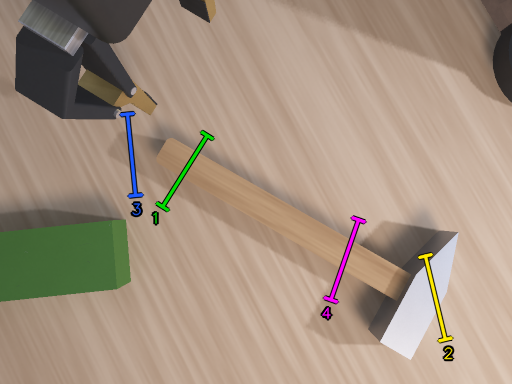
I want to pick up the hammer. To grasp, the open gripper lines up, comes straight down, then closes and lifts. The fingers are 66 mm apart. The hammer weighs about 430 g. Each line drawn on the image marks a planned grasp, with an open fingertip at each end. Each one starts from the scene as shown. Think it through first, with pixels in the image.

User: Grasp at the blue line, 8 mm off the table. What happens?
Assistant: Open fingertips: [127, 114] and [135, 195]
Way in: clear.
Between the pads: nothing. They close 11 mm to the side of it.
Answer: The fingers miss it, and close on air.

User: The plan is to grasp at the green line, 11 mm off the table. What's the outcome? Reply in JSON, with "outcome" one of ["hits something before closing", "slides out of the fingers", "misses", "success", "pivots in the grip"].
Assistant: Open fingertips: [162, 206] and [207, 135]
Way in: clear.
The fingers overlap it by 8 mm from their tips.
Width at the pads: 22 mm
Once gripped, the pads press on it head-on.
Weight: about 430 g
Center of mass: [395, 287], 186 mm horizontally from the middle of where it's gripped
That's more twist than the pads can resist.
Answer: {"outcome": "pivots in the grip"}

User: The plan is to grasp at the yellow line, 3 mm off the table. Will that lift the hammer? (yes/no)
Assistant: Open fingertips: [425, 256] and [445, 339]
Way in: a finger hits the hammer at [453, 257].
Answer: no
